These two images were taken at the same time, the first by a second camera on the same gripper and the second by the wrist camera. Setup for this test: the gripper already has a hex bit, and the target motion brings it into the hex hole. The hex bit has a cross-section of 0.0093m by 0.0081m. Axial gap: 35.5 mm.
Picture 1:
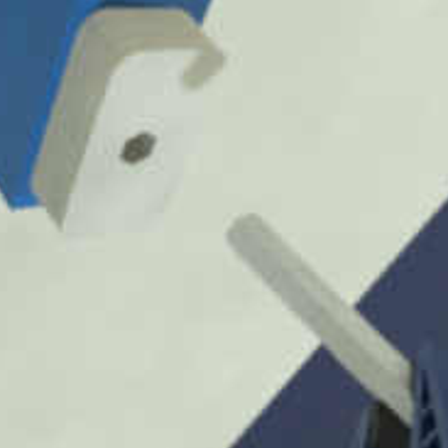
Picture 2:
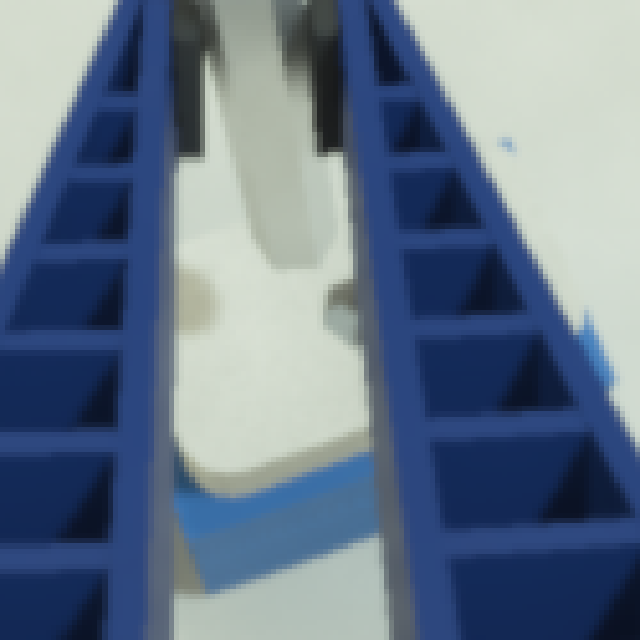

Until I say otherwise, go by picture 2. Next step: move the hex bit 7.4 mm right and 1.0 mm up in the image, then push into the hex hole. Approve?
Not yet. Swing the hex bit's rear end 3° right and 3° down in the image, pivoting on its leading end. Turn it 18° counterclockwise, as seen from its rear end. Then make that move, and slide it straight in.
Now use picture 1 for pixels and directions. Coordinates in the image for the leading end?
(241, 228)
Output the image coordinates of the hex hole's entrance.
(138, 148)
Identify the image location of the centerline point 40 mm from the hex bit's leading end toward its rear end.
(373, 361)
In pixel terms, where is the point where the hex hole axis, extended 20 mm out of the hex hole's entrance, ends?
(183, 207)
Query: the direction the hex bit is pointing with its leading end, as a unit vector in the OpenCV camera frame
[-0.70, -0.61, 0.38]
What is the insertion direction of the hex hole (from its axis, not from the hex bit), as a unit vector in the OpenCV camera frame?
[-0.64, -0.65, 0.41]
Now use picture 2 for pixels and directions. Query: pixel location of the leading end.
(295, 236)
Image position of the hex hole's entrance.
(358, 311)
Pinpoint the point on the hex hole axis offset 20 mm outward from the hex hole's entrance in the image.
(361, 267)
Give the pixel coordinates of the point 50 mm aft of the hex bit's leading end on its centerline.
(258, 48)
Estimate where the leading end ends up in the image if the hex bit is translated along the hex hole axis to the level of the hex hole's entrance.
(297, 318)
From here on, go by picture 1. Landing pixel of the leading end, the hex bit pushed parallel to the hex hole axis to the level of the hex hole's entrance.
(155, 121)
